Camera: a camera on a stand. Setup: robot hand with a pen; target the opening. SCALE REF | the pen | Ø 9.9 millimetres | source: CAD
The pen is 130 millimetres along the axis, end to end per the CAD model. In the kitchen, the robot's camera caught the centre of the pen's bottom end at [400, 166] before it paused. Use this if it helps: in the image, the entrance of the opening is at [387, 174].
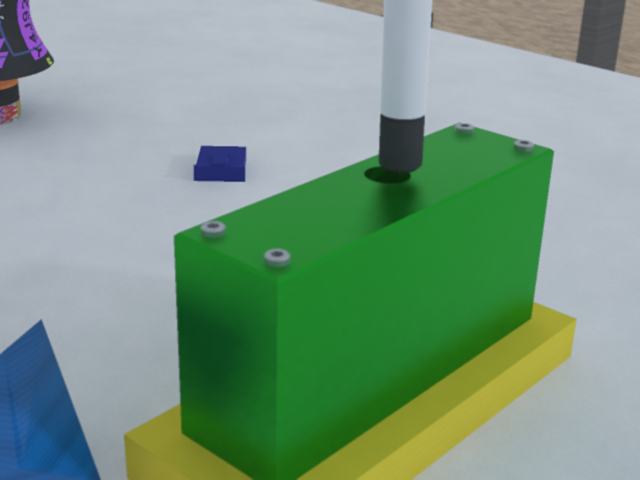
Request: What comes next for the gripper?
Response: Move the pen 2.7 mm left. Then slide it straight in.

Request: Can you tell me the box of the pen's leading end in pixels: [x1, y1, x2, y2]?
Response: [382, 160, 417, 173]

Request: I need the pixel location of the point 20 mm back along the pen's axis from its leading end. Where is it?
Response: [404, 80]

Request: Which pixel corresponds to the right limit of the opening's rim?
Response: [411, 176]

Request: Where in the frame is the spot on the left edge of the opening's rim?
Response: [363, 173]

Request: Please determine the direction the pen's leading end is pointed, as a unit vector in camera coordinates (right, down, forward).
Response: [-0.01, 0.90, 0.45]

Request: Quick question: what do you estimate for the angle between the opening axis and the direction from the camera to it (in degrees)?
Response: 68 deg

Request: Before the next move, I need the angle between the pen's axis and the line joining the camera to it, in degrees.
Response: 68 deg

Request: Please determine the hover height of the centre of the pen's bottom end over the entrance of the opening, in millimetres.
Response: 2.3 mm

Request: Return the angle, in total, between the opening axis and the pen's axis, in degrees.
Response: 1 deg
